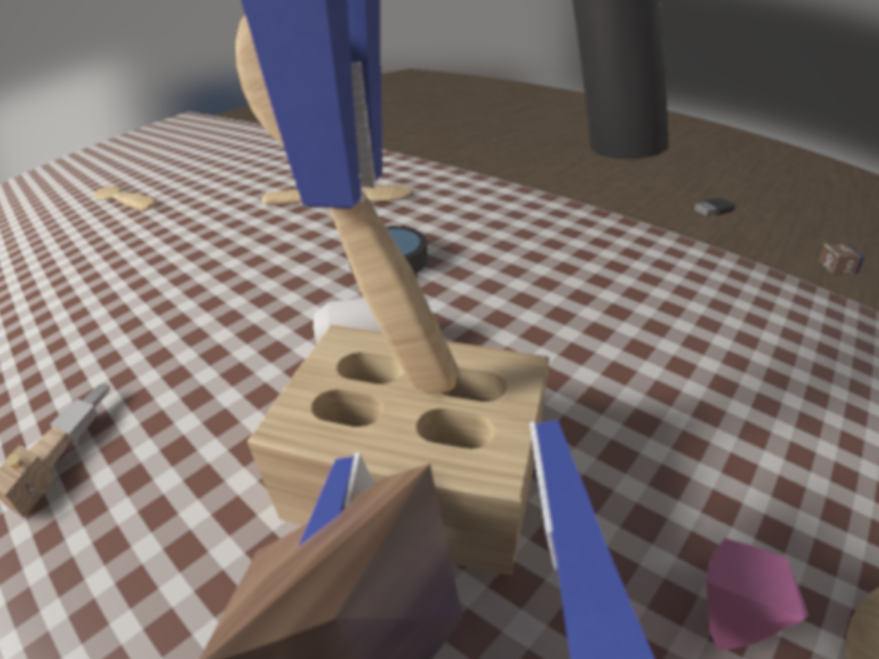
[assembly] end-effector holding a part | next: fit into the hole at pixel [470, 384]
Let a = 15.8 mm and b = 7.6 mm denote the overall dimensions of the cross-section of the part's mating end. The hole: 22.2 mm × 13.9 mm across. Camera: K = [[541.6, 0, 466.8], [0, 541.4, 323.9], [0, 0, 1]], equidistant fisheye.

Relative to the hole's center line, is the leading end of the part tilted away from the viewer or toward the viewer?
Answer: toward
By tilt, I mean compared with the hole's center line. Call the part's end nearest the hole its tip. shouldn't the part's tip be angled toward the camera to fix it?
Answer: no
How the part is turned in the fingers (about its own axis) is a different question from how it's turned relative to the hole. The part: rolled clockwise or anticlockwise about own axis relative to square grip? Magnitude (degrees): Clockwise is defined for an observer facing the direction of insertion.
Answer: anticlockwise, 1°
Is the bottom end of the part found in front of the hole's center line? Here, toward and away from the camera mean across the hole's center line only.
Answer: yes
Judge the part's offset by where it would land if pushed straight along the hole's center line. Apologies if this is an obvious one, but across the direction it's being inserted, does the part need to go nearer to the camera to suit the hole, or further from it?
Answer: further
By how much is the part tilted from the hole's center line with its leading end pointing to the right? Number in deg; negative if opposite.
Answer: 21
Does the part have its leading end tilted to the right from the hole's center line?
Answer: yes
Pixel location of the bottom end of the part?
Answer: [440, 387]
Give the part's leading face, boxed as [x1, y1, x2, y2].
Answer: [425, 381, 454, 393]
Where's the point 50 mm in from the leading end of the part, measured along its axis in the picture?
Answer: [364, 236]
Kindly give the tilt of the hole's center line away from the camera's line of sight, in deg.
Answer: 48°
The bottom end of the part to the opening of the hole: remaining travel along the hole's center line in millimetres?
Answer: 2.6 mm
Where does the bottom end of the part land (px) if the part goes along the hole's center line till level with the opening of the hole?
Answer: [440, 394]
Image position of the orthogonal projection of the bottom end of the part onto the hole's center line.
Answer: [470, 377]
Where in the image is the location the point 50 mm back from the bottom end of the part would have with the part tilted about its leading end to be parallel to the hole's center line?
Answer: [434, 231]
